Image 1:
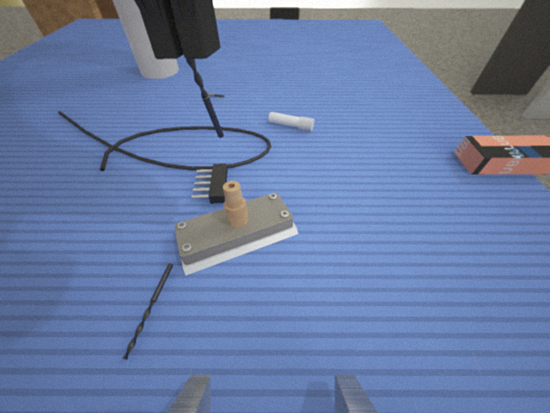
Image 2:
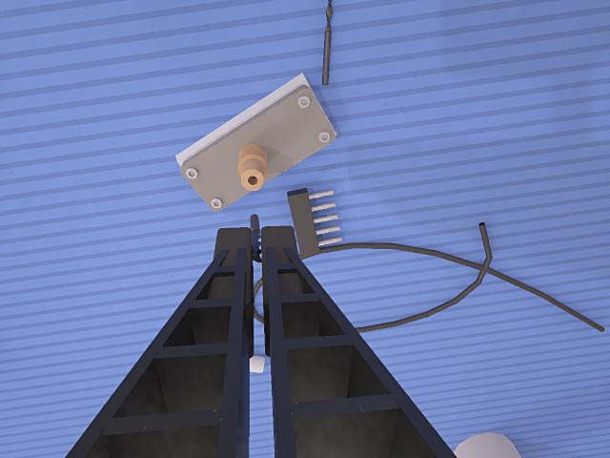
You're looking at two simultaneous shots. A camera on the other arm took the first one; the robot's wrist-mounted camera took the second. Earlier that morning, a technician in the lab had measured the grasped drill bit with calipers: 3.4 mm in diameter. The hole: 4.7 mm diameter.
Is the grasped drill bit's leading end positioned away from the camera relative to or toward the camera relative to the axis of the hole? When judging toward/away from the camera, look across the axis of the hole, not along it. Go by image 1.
away

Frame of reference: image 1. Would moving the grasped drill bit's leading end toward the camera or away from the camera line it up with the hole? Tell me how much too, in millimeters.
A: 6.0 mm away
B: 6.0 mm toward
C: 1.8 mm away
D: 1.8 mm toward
D

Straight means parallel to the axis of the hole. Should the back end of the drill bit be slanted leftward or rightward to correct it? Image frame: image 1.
It should be slanted rightward.

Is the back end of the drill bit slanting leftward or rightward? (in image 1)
It slants leftward.

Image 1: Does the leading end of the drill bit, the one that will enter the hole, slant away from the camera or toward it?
away
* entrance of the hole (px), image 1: (231, 185)
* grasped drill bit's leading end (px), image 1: (221, 136)
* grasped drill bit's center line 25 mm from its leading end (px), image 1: (205, 97)
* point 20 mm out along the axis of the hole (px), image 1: (225, 159)
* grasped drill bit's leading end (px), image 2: (254, 217)
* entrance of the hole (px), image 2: (252, 180)
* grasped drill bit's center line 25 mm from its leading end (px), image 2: (255, 231)
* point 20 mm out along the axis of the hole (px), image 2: (252, 198)
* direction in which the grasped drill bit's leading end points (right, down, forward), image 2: [-0.14, -0.22, 0.97]
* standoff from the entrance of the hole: 34.2 mm
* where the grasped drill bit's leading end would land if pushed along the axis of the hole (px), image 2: (254, 183)
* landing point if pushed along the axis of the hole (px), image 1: (231, 184)

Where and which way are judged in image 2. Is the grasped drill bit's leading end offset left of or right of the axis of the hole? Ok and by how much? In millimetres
right, 0.7 mm

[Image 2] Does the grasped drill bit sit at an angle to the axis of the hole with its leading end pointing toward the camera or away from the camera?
away

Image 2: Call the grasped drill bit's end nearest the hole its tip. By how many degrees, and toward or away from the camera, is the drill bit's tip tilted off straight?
17.6 degrees, away from the camera.
